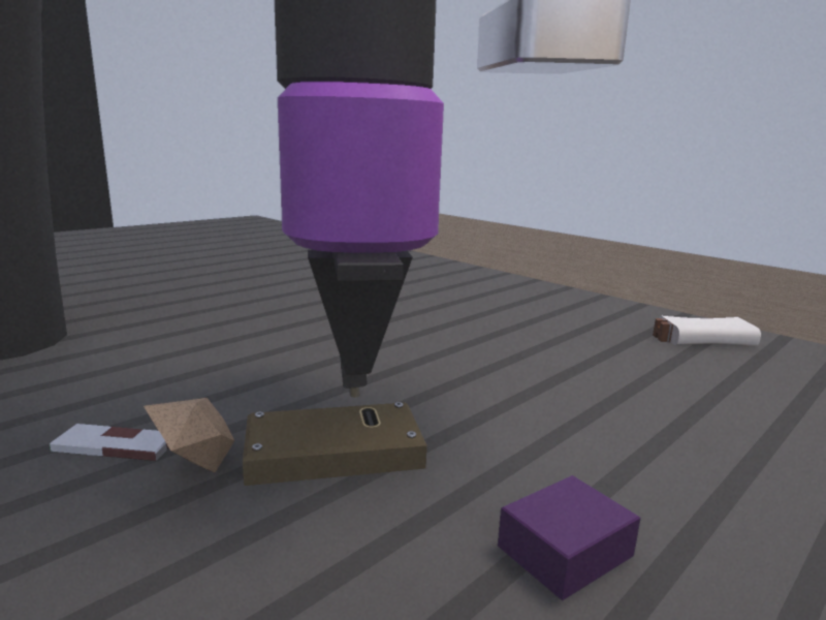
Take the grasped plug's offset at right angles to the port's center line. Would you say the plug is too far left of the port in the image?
Yes
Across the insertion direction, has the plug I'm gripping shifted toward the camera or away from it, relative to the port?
It has shifted away from the camera.
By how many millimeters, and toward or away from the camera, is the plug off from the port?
12 mm away from the camera.
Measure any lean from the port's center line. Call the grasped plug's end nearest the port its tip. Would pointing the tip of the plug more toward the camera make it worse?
No
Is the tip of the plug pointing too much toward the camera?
No
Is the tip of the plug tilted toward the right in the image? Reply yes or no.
yes
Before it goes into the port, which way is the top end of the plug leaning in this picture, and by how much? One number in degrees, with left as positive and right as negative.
5°
